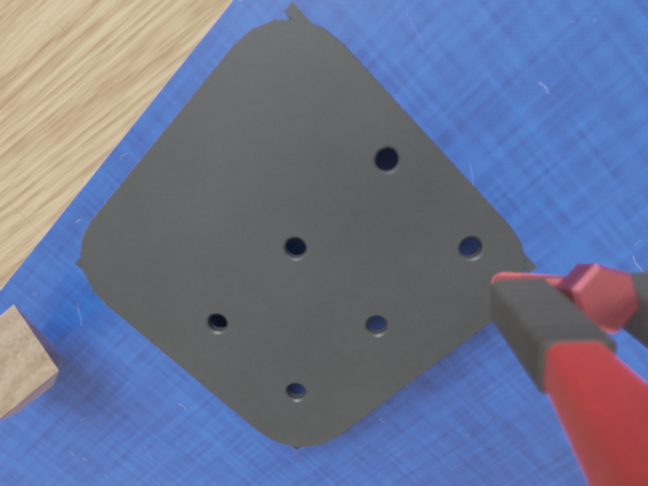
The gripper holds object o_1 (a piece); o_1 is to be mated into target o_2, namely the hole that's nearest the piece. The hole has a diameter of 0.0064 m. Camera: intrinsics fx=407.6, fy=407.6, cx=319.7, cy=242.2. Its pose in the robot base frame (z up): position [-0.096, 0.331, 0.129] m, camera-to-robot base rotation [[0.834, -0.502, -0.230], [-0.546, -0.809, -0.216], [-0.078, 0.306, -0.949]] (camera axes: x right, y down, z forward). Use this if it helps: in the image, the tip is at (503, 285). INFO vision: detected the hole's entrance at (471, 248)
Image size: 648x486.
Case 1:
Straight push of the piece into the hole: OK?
No. Swing the piece's rear end 8° to the left and 20° toward the bottom of the picture, pivoting on its tip. Then slide it straight in.

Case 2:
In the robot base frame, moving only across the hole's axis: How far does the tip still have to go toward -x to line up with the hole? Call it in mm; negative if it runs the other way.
0.0

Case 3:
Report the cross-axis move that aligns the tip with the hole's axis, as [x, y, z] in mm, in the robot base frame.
[0.0, -0.6, 0.0]

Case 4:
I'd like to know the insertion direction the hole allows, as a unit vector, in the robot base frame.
[0.00, 0.00, -1.00]

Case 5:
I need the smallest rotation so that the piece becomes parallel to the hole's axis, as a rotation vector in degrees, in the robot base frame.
[12, -18, 0]

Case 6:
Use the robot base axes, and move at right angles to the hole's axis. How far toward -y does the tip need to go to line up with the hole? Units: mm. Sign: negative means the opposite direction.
0.6

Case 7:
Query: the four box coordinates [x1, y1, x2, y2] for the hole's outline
[459, 237, 483, 259]

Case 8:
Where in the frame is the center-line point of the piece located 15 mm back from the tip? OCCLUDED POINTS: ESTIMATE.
(546, 290)

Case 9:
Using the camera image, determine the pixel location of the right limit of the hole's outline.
(482, 248)

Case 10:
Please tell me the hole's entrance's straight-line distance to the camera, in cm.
12.2 cm

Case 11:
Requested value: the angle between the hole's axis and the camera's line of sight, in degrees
24°

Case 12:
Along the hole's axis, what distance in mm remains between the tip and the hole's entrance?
26.4 mm

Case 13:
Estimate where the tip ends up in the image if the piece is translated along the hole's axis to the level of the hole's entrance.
(470, 246)
